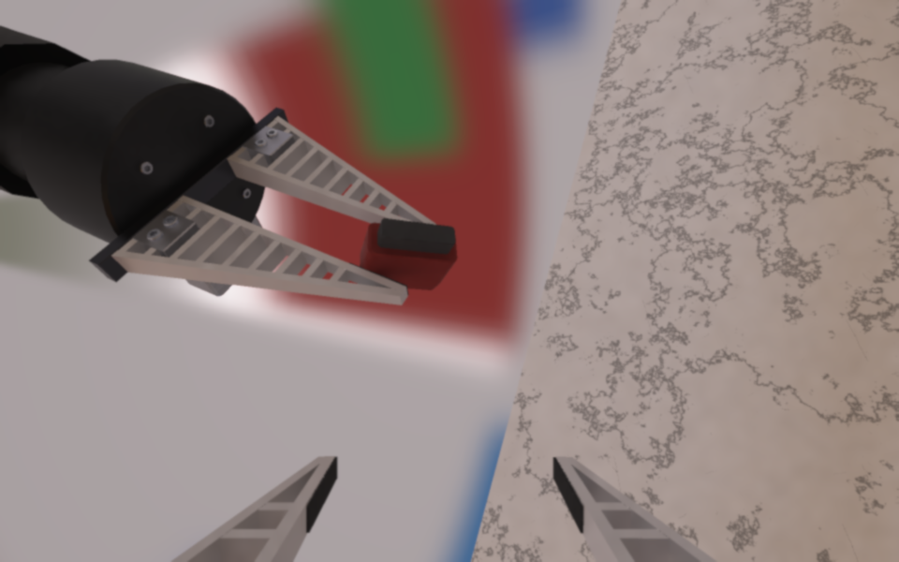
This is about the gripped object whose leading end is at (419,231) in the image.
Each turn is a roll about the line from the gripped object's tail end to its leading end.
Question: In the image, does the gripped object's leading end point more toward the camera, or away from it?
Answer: toward
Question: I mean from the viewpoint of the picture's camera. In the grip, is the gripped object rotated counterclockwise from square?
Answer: yes
